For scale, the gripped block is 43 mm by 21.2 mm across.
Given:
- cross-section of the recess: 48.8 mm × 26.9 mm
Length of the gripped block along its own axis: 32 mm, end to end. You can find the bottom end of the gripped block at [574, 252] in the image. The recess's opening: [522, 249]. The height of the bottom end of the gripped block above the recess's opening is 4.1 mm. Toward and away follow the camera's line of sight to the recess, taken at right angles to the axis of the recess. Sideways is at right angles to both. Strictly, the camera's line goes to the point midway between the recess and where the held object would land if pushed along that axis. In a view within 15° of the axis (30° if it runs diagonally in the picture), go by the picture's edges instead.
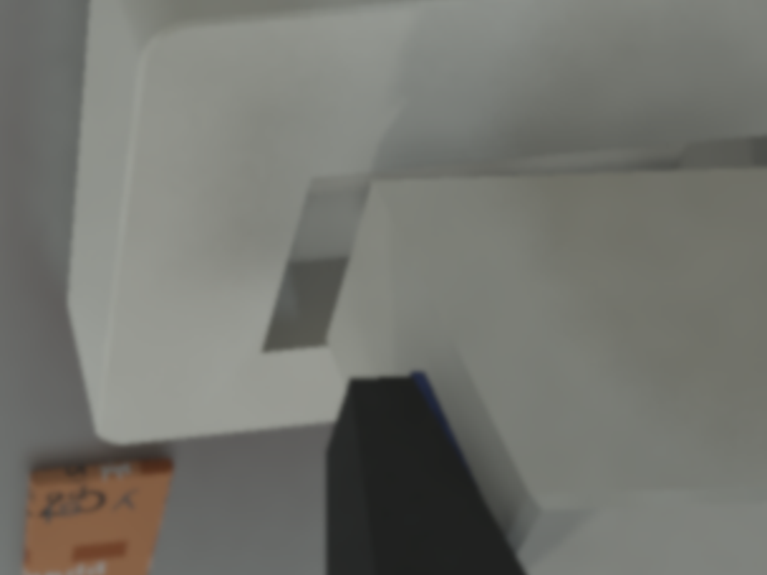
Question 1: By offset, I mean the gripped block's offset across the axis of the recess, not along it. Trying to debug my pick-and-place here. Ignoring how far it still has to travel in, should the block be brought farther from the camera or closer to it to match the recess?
Farther
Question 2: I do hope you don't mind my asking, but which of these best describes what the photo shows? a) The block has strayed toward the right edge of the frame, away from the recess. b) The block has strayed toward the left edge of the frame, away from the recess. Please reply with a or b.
a
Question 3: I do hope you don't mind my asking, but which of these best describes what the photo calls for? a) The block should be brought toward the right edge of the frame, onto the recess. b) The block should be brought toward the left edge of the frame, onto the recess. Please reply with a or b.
b
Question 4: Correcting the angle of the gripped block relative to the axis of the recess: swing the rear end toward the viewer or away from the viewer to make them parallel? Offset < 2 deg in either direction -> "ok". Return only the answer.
away
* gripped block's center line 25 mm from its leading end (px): [736, 492]
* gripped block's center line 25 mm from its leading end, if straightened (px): [750, 503]
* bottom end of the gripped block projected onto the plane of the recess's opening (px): [551, 219]
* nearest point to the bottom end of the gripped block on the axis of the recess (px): [543, 281]
